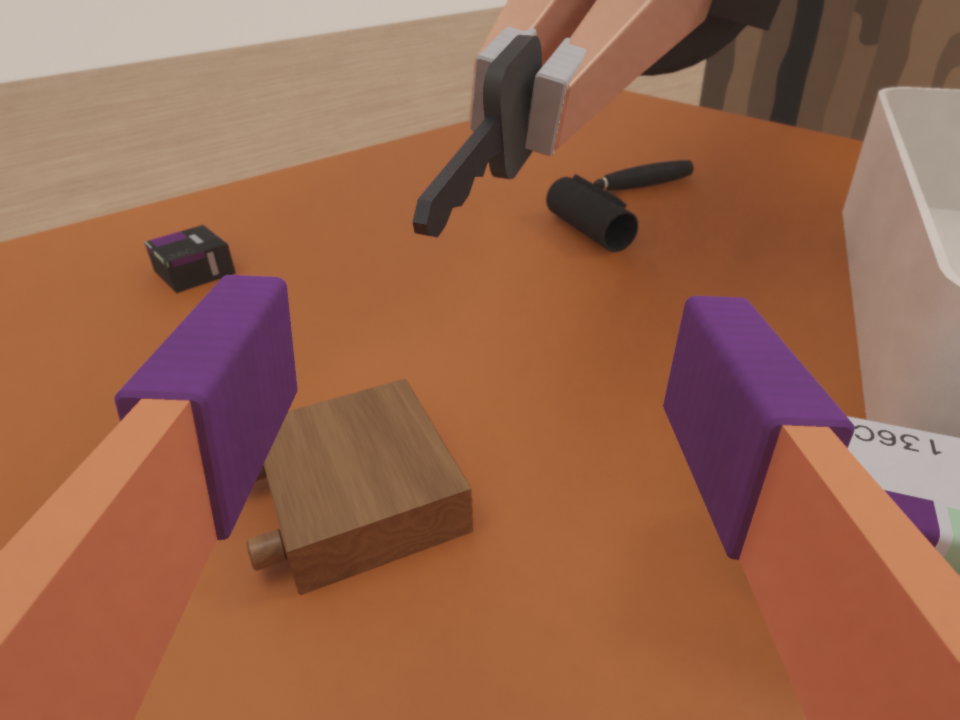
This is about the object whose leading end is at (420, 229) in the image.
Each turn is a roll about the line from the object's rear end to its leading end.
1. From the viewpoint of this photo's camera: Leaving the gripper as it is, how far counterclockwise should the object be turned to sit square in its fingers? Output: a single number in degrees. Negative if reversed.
-11.7
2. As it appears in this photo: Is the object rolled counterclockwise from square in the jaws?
yes
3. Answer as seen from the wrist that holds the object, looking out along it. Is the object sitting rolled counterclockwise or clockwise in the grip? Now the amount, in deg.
11.7° clockwise
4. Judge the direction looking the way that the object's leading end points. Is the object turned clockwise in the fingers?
yes
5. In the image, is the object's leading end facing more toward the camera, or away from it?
toward
